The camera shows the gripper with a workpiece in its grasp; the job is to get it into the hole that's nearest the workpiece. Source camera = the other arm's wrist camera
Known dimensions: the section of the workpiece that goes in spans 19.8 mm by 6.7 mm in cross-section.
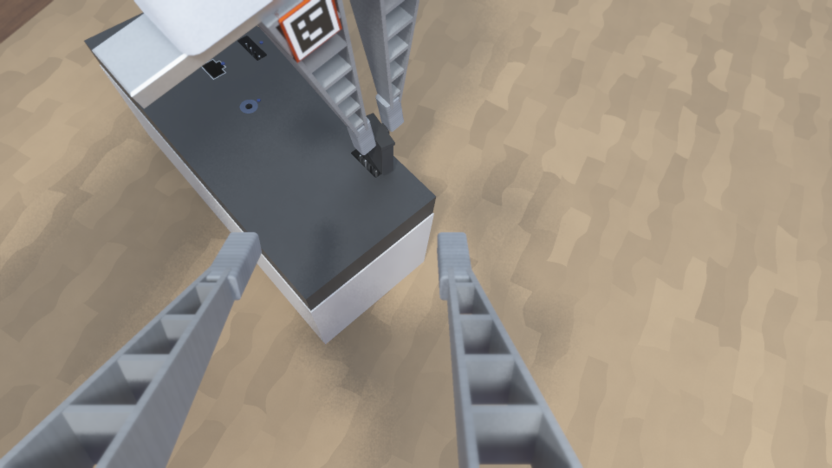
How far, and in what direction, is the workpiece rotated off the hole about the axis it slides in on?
13 degrees clockwise
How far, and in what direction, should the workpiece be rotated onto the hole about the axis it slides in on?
13 degrees counterclockwise
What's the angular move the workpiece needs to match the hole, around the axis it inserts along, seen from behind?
13 degrees counterclockwise
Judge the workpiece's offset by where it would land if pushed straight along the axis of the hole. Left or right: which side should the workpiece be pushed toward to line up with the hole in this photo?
left
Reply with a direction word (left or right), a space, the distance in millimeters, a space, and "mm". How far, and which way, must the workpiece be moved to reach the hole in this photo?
left 6 mm
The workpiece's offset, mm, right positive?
6 mm
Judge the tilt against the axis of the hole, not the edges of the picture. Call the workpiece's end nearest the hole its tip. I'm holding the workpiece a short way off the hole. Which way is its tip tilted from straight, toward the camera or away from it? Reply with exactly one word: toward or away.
toward
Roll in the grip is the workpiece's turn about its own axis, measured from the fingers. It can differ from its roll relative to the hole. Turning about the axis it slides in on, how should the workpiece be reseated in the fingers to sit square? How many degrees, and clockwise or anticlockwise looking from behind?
12 degrees anticlockwise
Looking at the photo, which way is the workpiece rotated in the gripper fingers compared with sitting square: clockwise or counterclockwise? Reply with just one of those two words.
clockwise
